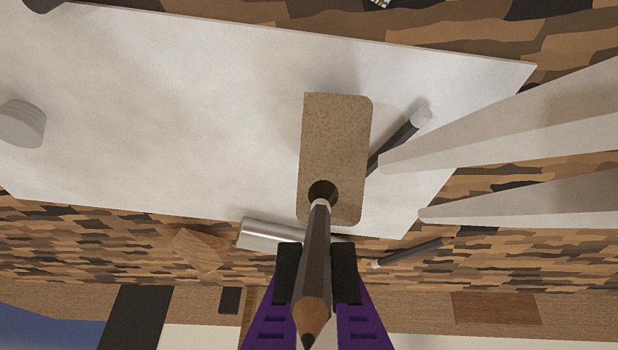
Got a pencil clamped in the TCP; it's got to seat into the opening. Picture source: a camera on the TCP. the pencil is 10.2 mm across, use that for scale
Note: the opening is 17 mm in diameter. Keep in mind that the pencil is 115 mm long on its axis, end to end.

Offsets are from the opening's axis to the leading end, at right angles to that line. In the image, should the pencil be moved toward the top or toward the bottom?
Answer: Top
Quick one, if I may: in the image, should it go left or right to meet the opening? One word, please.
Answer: right
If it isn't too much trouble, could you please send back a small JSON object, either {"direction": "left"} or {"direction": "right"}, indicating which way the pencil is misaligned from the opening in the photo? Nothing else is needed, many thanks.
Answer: {"direction": "left"}
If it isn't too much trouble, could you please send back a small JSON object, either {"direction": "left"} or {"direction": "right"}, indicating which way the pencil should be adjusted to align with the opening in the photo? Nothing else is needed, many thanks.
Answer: {"direction": "right"}
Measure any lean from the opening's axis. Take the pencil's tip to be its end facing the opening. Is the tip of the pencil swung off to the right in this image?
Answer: Yes.
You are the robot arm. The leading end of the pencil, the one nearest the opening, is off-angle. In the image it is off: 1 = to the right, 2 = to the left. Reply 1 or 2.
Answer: 1
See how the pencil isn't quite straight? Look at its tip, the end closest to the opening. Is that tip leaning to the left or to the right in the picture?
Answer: Right
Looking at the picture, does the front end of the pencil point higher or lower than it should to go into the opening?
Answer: lower
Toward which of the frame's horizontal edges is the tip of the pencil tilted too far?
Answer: Toward the bottom edge
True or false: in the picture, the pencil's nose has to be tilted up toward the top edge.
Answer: True
